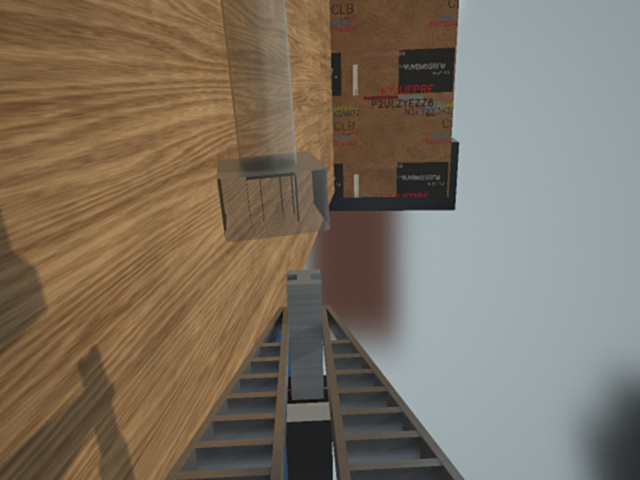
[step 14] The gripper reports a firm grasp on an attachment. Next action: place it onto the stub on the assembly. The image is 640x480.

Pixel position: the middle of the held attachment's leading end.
(273, 221)

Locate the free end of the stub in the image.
(303, 276)

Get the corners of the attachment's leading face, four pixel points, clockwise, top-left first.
(224, 212), (312, 203), (331, 230), (225, 243)

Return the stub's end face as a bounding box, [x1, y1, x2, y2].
[286, 269, 321, 284]

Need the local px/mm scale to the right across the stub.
3.6

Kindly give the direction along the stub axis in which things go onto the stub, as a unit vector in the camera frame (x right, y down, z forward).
[0.02, 0.94, 0.34]

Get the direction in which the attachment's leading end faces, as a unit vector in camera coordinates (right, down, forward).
[0.05, 0.93, 0.36]

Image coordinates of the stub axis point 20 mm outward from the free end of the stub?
(301, 206)

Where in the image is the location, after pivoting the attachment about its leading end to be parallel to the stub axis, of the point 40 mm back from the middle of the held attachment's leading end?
(262, 10)

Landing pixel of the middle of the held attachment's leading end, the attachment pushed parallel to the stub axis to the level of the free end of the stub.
(279, 318)

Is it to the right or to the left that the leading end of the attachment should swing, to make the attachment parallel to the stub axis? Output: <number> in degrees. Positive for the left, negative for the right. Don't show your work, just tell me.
+2

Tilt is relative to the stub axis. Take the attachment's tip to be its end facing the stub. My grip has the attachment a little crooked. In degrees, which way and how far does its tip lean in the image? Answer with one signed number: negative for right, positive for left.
-2°

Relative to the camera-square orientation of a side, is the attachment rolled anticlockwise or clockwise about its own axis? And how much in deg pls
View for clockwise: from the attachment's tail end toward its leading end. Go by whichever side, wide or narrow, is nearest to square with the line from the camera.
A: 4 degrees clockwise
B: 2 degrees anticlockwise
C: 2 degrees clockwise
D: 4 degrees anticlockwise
D

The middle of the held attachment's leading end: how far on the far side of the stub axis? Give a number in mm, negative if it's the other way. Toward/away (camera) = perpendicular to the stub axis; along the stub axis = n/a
-22.2

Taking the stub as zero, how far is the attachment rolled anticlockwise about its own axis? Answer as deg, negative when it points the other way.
+8
